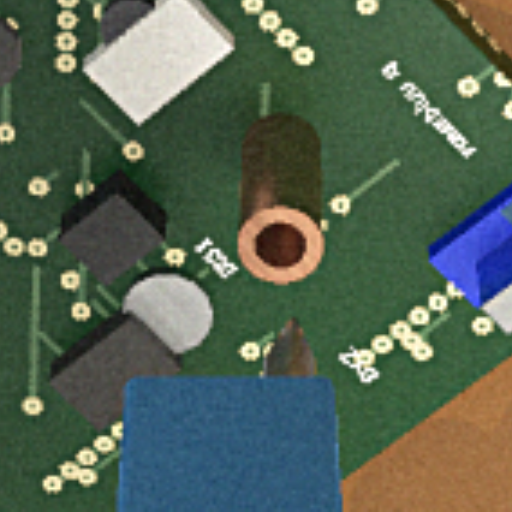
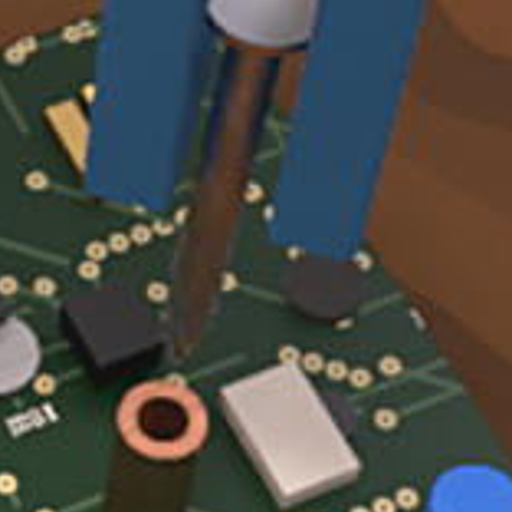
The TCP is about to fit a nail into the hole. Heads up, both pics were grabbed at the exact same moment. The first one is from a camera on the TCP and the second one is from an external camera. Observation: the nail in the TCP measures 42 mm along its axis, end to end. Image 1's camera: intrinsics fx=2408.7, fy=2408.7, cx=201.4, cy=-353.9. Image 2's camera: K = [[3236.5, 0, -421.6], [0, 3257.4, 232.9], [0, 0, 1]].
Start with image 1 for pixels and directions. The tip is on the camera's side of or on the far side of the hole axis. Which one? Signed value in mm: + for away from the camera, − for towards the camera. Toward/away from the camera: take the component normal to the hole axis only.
-0.1
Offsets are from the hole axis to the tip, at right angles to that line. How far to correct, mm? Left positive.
1.1 mm
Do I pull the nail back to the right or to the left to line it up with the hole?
left
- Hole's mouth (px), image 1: [280, 245]
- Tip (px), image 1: [293, 320]
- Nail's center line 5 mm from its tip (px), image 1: [290, 358]
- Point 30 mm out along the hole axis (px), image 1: [277, 485]
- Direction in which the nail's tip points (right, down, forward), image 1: [0.09, -0.28, 0.95]
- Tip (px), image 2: [176, 360]
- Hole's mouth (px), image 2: [162, 419]
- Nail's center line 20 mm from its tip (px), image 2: [216, 201]
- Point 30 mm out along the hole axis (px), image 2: [208, 203]
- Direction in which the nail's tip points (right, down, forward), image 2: [0.01, 0.58, 0.82]
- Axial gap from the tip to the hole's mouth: 10.6 mm
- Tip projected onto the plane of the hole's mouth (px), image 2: [160, 431]
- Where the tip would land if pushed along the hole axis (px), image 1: [293, 244]
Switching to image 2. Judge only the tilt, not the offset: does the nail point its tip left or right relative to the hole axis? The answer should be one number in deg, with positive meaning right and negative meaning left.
-1.2
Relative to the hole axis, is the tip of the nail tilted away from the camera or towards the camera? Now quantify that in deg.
2.8° towards
